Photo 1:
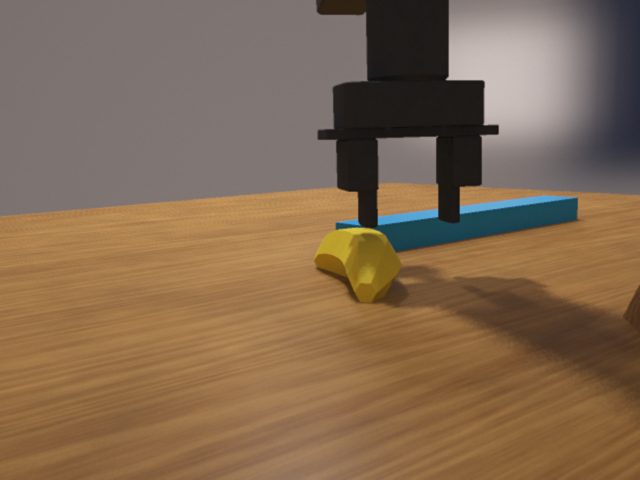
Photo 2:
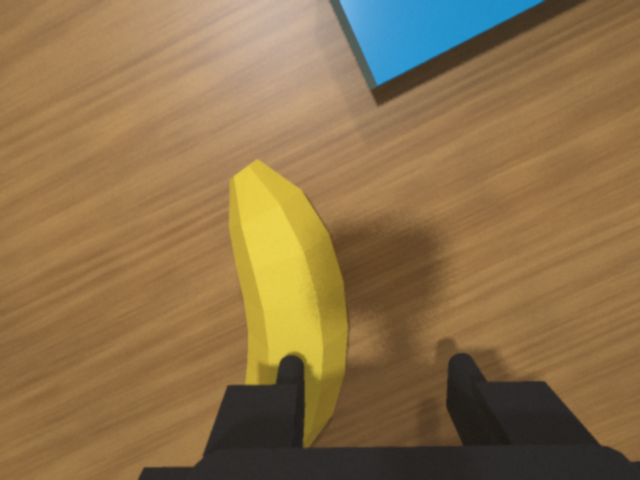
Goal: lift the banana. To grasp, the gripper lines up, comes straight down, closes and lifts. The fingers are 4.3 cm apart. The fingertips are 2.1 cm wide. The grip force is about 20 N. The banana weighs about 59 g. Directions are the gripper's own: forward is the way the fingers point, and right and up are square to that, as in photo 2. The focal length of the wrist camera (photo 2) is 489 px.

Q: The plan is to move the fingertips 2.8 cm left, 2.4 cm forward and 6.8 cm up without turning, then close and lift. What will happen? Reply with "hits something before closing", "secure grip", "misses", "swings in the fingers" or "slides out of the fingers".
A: slides out of the fingers

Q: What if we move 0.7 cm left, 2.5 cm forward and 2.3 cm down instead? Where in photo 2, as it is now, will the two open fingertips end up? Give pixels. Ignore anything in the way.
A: (289, 406) and (407, 404)
